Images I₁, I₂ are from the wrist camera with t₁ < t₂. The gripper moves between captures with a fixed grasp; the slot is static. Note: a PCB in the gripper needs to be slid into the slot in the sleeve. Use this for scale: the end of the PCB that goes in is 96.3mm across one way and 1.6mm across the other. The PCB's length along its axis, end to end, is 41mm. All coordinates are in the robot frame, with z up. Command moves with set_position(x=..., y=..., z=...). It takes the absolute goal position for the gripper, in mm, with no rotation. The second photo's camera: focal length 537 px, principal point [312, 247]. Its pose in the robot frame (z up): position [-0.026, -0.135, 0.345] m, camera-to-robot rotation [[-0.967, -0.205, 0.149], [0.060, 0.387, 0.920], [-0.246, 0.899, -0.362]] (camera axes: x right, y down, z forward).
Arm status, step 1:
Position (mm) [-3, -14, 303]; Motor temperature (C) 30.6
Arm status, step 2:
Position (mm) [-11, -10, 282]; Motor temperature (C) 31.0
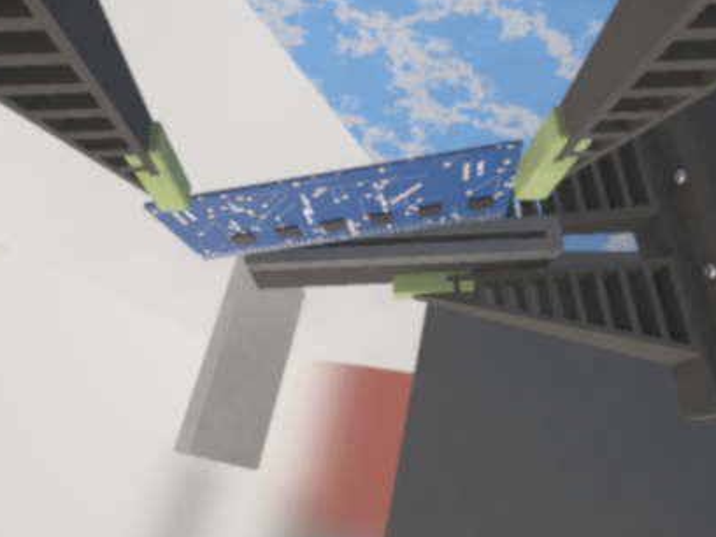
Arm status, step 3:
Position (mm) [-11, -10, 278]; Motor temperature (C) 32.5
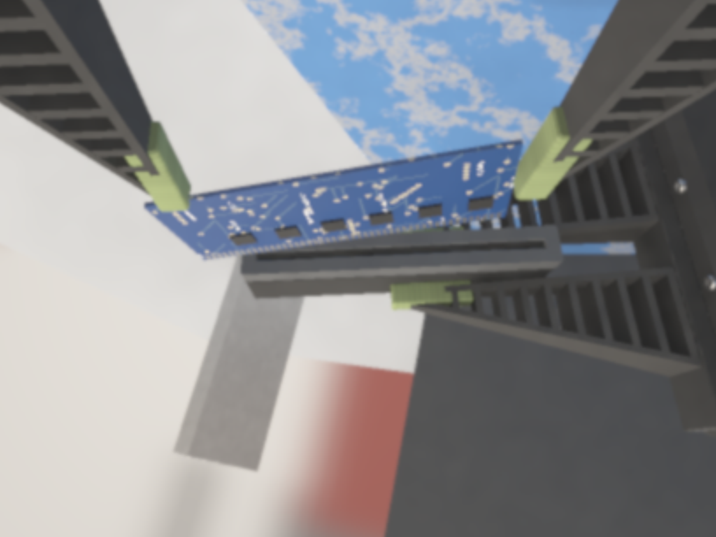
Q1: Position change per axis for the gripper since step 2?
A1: [0, 0, -4]
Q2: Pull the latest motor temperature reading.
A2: 32.5 C
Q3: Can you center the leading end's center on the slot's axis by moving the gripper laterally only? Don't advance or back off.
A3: set_position(x=-28, y=-10, z=273)
